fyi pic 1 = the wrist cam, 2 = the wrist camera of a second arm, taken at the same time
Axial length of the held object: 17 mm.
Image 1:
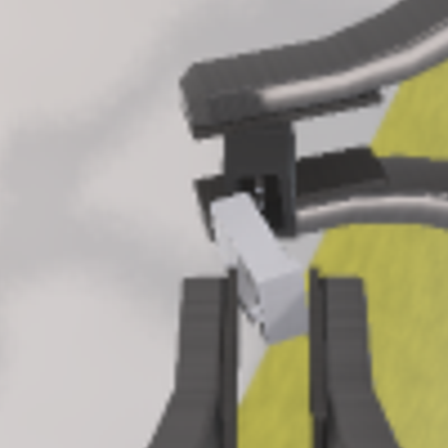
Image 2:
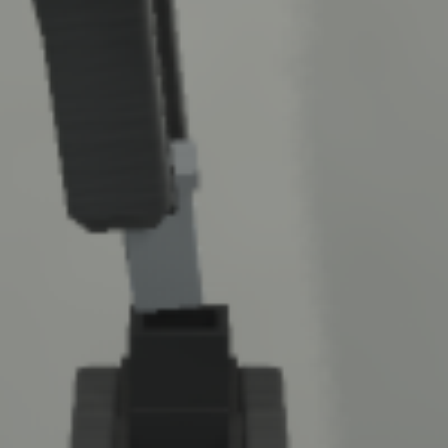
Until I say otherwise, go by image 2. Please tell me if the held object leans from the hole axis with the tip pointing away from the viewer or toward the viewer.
Away

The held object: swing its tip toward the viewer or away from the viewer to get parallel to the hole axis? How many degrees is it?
19.2 degrees toward
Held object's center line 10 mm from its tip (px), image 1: (261, 270)
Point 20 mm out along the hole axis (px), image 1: (259, 304)
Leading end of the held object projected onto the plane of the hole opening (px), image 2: (168, 305)
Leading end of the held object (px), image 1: (232, 221)
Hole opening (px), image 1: (260, 204)

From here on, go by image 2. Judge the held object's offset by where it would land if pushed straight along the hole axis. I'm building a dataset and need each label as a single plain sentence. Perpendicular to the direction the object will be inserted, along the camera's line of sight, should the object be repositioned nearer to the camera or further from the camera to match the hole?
It should be repositioned nearer to the camera.

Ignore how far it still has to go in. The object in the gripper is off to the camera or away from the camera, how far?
Away from the camera, 3 mm.

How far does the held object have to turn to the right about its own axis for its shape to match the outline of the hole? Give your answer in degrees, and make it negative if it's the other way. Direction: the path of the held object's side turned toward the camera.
-2.2

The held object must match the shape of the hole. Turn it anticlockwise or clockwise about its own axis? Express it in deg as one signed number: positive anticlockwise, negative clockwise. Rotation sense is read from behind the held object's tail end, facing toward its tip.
-2.2
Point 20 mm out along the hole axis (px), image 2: (179, 124)
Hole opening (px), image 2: (179, 319)
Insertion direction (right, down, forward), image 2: [0.00, 0.91, 0.42]
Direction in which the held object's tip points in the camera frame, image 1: [-0.36, -0.50, 0.79]
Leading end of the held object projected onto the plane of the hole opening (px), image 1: (232, 216)
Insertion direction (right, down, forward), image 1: [-0.02, -0.49, 0.87]
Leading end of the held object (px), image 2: (168, 295)
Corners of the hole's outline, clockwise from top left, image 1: (234, 178), (278, 174), (285, 230), (242, 235)

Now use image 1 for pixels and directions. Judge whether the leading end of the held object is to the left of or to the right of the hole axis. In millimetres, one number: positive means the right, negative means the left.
-3
